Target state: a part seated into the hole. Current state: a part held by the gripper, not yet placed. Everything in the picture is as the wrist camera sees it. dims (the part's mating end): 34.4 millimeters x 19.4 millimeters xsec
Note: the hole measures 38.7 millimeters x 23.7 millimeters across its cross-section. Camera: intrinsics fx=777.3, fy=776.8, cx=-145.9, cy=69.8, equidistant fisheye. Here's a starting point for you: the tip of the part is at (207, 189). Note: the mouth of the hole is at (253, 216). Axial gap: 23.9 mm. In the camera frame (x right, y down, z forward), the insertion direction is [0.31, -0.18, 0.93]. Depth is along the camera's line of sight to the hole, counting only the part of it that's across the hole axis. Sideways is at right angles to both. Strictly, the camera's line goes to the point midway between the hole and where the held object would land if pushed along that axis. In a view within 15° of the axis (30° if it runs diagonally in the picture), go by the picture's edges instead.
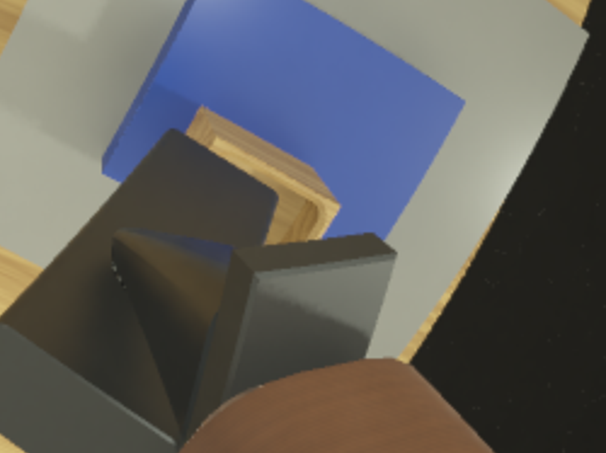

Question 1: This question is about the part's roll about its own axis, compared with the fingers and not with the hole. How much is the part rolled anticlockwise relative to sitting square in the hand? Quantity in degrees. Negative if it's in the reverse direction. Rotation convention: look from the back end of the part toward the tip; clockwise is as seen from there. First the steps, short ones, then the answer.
Across its tip, its midline runs from (152, 154) to (263, 225)
Square in the fingers, that would run from (145, 176) to (272, 203)
So it's rolled about 22° clockwise
=> -22
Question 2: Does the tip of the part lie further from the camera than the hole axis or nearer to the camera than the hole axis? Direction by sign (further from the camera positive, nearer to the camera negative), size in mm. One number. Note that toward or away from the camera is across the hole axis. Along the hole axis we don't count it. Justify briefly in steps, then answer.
Tip at (207, 189), hole at (253, 216)
Gap along the axis ≈ 23.9 mm
Pushed straight in, it lands at (198, 161)
Its miss has a component of 73.2 px nearer to the camera
Scale that way ≈ 3.23 px/mm
Offset = 73.2 / 3.23 = 22.7 mm
=> -22.7
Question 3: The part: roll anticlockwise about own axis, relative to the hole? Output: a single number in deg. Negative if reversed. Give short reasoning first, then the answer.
Across its tip, its midline runs from (152, 154) to (263, 225)
Matched to the hole, that would run from (152, 153) to (262, 226)
So it's rolled about 1° anticlockwise
=> 1
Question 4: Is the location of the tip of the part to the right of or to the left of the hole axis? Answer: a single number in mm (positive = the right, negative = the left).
-8.9
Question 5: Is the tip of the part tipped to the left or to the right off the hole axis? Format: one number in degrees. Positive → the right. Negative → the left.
18
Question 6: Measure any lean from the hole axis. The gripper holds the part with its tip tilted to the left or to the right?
The tip is tilted to the right.
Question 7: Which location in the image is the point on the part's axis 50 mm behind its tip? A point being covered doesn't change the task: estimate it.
(155, 279)
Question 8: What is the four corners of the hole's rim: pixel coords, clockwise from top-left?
(220, 151), (327, 211), (283, 277), (177, 221)
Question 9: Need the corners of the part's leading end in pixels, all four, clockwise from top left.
(169, 123), (283, 194), (243, 253), (135, 184)
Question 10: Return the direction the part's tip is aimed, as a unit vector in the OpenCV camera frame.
[0.59, -0.22, 0.77]
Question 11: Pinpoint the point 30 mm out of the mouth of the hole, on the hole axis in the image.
(272, 259)
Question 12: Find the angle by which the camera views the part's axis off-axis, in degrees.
24°
